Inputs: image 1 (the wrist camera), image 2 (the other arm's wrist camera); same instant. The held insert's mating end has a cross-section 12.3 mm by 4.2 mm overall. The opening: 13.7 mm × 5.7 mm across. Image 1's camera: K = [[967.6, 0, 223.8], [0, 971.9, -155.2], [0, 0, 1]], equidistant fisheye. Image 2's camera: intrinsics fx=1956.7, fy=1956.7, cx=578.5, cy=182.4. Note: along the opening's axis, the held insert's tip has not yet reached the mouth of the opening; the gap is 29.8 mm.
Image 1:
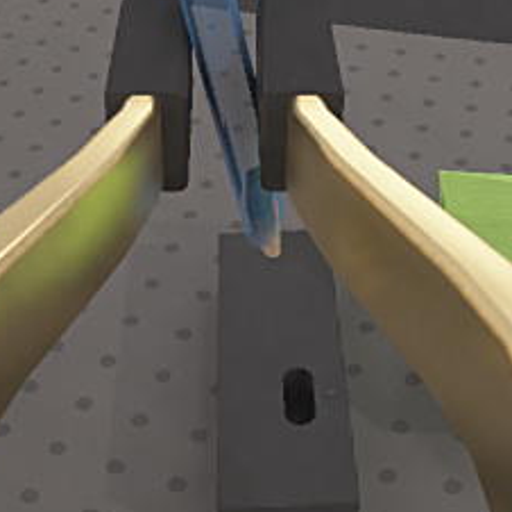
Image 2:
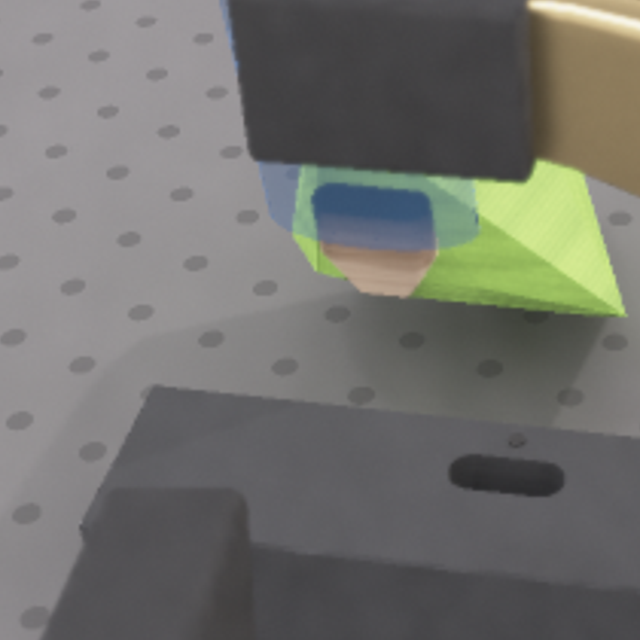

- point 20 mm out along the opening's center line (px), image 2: (497, 342)
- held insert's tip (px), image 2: (386, 287)
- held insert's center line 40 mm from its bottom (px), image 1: (223, 56)
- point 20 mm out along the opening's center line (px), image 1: (300, 326)
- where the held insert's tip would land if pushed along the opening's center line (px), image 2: (408, 491)
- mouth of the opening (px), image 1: (299, 395)

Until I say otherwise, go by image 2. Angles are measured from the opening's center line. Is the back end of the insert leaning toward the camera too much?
Yes

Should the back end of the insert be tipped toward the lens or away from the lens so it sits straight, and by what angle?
Away from the lens, 10°
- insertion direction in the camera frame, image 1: [0.04, 0.94, 0.35]
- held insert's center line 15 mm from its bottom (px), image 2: (368, 187)

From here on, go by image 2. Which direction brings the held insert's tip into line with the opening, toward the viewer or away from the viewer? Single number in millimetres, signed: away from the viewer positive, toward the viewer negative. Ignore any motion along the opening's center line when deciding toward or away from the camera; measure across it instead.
0.9

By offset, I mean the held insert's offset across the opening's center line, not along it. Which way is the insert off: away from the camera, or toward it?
toward

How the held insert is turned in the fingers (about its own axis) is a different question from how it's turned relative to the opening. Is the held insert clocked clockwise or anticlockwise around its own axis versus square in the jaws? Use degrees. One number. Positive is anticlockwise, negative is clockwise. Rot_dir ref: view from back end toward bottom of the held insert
0
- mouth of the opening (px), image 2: (506, 475)
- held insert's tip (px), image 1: (273, 245)
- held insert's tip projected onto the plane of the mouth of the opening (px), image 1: (274, 354)

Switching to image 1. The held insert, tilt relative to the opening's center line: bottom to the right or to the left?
right

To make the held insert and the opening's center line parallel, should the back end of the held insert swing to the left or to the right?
right

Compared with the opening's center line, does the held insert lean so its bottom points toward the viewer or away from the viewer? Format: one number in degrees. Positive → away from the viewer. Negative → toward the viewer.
1

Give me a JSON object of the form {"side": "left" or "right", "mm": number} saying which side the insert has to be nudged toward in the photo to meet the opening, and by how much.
{"side": "right", "mm": 4.7}

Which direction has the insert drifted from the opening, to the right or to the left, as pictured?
It has drifted to the left.
